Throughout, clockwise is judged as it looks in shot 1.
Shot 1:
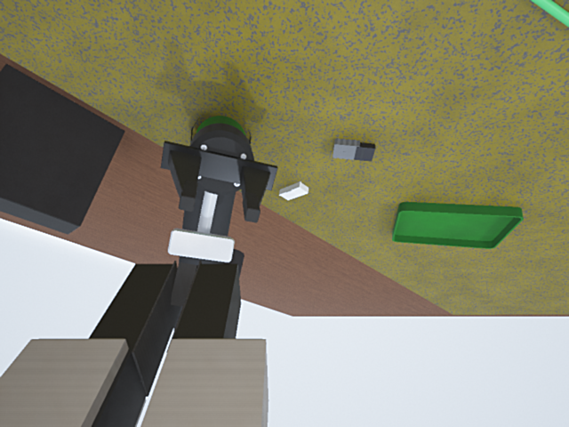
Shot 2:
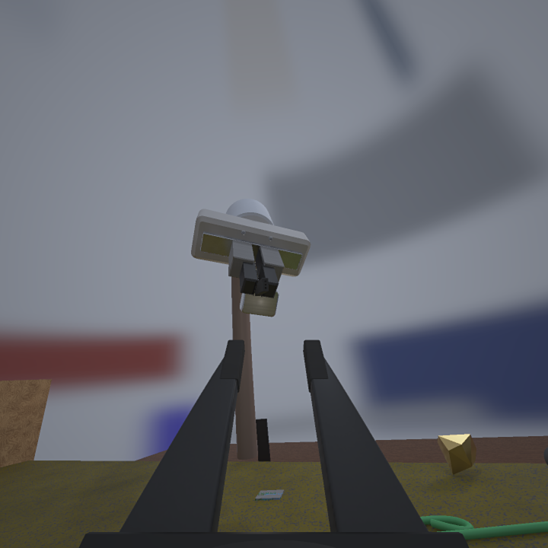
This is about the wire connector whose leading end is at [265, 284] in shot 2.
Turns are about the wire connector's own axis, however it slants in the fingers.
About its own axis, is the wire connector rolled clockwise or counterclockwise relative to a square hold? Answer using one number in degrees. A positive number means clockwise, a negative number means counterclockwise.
9

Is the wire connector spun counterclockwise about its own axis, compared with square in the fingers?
no
